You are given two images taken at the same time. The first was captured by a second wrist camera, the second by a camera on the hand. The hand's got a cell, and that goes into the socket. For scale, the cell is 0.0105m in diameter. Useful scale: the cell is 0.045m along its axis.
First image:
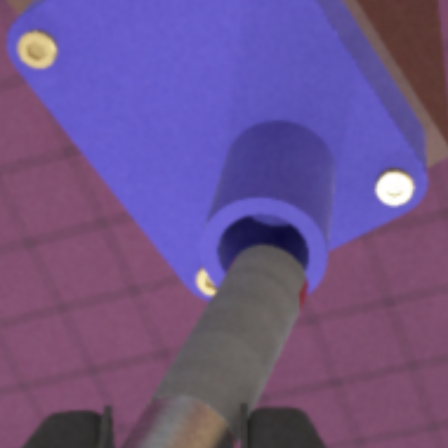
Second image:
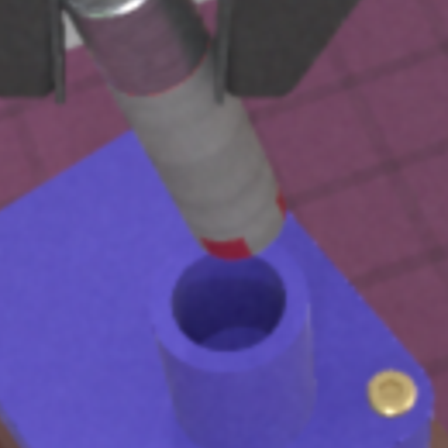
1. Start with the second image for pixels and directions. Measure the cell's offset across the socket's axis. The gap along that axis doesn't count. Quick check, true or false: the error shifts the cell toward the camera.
False
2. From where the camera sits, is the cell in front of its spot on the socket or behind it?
behind
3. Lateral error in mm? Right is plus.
2 mm
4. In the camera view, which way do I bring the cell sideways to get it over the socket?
To the left
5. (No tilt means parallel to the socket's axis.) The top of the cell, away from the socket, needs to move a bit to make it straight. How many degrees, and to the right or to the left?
10° to the right
